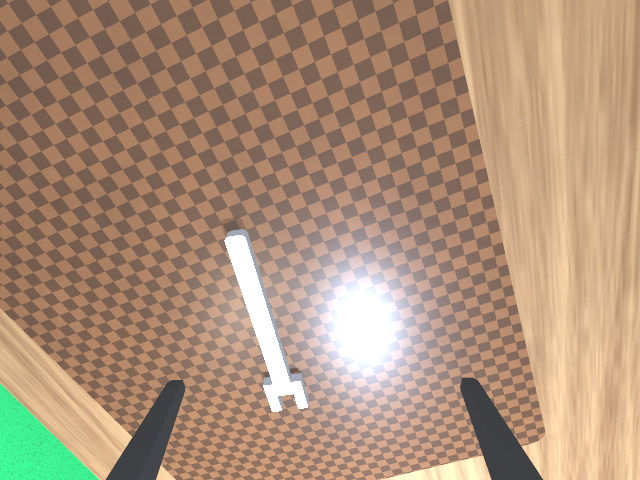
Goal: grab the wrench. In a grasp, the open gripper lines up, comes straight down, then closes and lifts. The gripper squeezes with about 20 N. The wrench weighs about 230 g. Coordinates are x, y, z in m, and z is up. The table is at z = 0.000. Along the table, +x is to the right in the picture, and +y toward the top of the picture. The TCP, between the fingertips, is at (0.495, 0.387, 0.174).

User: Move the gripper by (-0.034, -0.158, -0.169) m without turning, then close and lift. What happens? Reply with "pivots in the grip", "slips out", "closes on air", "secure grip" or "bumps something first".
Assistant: secure grip

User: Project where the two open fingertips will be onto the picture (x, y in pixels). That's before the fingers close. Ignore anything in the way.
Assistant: (235, 355) and (326, 354)

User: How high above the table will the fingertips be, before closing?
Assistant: 0.005 m

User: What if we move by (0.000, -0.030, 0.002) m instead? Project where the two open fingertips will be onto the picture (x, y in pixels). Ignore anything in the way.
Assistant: (197, 457) and (446, 456)

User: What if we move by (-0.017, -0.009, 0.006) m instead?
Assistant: (121, 423) and (399, 421)
